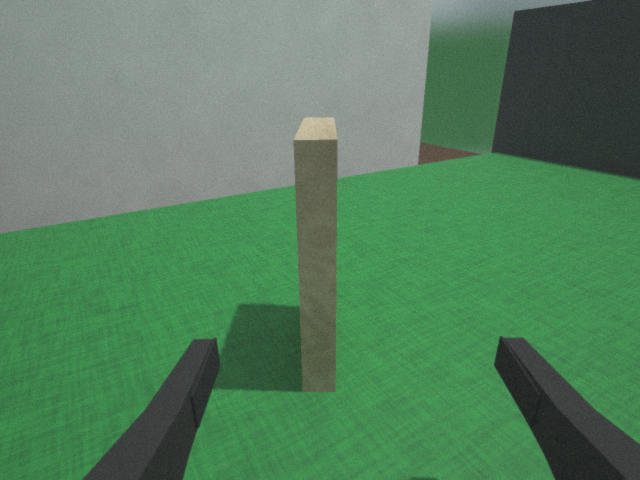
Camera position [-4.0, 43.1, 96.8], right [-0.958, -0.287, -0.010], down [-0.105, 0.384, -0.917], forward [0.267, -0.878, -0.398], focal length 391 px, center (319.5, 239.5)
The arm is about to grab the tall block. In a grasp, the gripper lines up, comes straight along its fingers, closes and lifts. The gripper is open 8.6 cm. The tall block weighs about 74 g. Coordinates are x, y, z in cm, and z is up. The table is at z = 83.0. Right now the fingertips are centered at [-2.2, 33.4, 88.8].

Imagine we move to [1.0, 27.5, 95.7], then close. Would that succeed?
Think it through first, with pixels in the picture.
Open fingertips: [204, 100] and [422, 98]
Their height above the table: 12.7 cm
Way in: clear.
Between the pads: nothing. They close 0.6 cm to the side of it.
Answer: No

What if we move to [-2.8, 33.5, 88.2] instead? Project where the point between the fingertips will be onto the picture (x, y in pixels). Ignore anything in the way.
[376, 369]

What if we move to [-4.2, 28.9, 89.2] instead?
[432, 279]
